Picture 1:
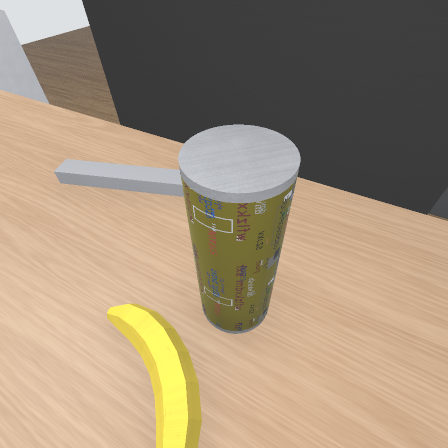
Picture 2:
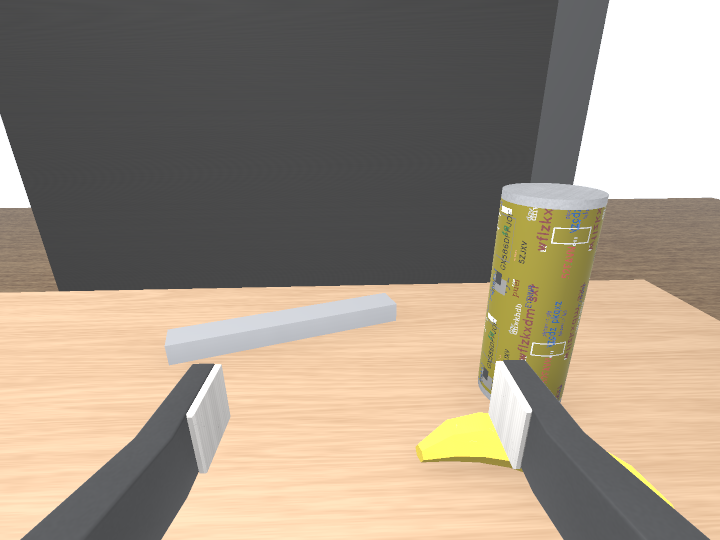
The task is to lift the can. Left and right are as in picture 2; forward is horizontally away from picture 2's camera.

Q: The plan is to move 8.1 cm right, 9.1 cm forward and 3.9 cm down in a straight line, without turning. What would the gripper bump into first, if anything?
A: Nothing
